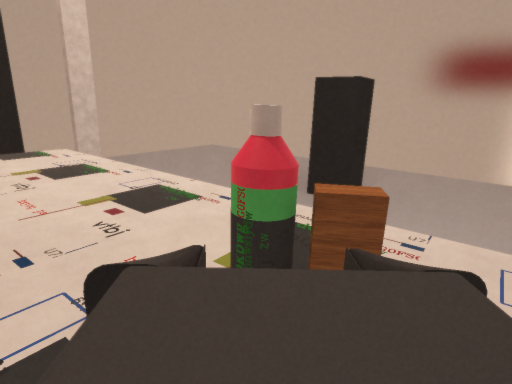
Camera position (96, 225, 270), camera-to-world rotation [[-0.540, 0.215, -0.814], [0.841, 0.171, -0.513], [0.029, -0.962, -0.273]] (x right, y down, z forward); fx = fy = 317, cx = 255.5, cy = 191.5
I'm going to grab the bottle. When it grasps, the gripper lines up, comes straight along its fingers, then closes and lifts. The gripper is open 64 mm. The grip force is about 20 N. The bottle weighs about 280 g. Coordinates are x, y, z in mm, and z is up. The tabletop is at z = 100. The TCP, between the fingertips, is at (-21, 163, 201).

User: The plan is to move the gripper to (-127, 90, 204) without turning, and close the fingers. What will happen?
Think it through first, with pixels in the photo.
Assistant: Open fingertips: (224, 182) and (299, 184)
Their height above the table: 104 mm
Way in: clear.
The fingers overlap it by 9 mm from their tips.
They meet a corner or a slope.
That's too steep for friction to hold.
Answer: It slips out as the fingers close.
